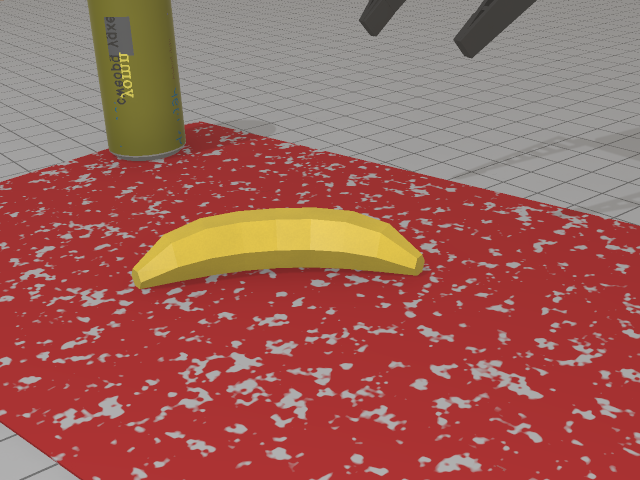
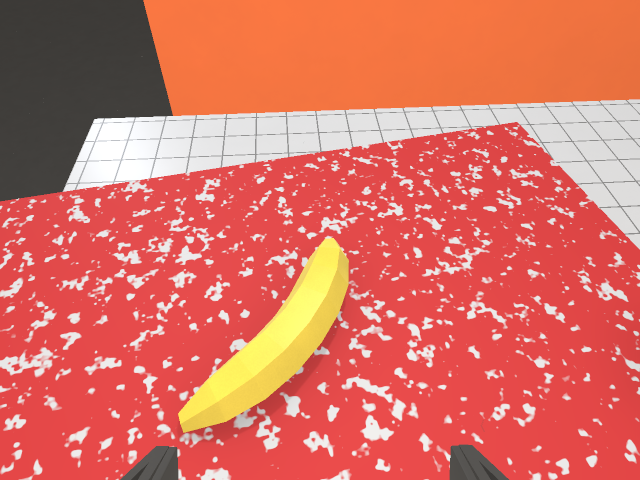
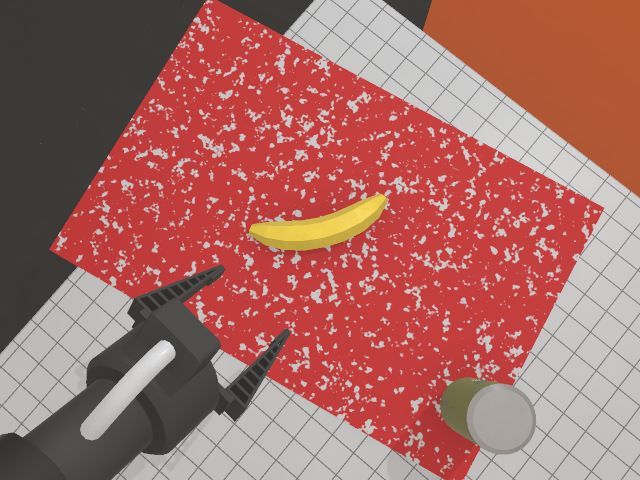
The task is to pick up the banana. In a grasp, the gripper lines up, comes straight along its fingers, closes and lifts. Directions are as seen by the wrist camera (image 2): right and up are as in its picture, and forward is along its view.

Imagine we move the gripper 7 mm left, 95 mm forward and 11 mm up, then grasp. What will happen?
The fingers miss it, and close on air.

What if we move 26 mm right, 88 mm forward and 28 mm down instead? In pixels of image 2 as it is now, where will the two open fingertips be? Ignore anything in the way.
(295, 434) and (451, 433)

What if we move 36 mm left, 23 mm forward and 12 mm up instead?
(82, 392) and (311, 391)

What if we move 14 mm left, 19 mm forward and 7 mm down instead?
(149, 461) and (383, 460)
